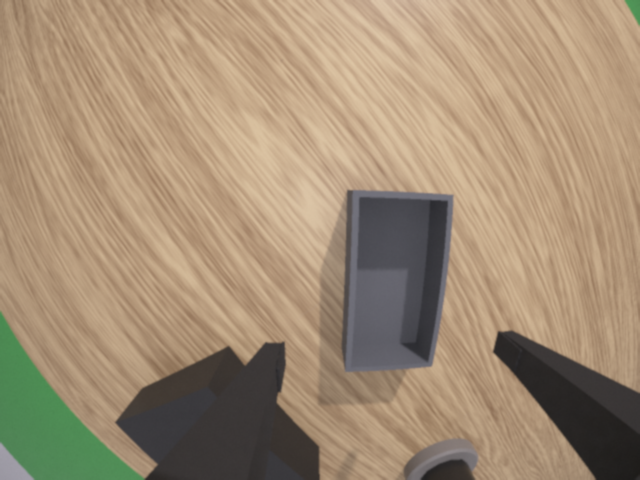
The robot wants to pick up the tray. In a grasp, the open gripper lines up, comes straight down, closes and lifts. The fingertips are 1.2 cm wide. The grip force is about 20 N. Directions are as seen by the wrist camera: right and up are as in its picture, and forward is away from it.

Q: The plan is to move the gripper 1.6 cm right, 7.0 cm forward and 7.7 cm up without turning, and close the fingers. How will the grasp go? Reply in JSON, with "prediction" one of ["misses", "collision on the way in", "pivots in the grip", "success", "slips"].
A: {"prediction": "success"}

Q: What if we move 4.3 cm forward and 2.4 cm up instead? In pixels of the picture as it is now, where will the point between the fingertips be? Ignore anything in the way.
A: (382, 284)

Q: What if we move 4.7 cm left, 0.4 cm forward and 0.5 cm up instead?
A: (292, 340)

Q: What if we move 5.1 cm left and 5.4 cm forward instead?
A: (293, 320)

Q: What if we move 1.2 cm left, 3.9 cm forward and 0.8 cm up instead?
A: (362, 313)
